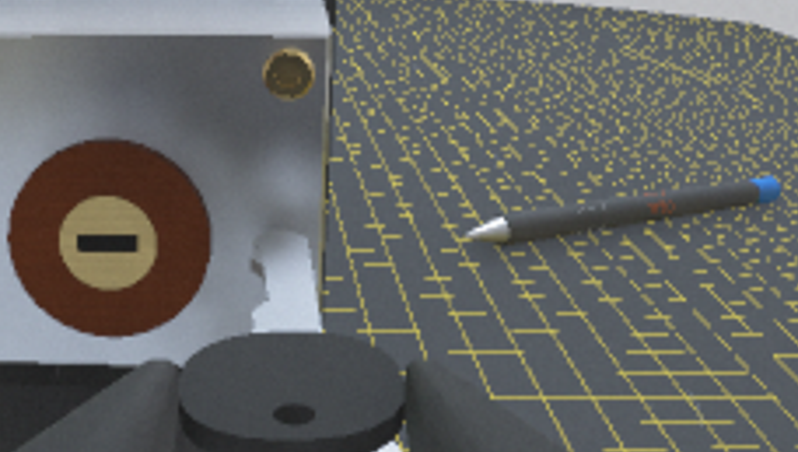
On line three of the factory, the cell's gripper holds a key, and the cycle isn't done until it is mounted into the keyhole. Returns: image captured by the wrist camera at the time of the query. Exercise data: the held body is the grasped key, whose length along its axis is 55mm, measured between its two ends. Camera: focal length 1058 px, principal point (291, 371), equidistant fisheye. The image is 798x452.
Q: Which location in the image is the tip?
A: (277, 236)
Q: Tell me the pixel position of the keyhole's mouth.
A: (107, 243)
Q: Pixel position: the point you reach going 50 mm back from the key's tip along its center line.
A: (293, 423)
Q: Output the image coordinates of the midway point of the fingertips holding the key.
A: (291, 390)
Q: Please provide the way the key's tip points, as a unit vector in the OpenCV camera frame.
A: [-0.04, -0.47, 0.88]
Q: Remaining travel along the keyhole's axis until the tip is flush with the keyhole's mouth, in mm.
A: 0.2 mm
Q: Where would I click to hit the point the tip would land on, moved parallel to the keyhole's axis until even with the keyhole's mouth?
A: (277, 236)
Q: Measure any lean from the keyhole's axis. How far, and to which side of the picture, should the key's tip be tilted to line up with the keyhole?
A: 3° to the right
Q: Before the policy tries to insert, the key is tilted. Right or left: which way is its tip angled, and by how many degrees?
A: Left, 3 degrees
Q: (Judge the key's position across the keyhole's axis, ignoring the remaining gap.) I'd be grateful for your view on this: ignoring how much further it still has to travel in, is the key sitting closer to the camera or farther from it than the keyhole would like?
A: closer
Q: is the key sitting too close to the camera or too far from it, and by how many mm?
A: too close to the camera, 7.4 mm
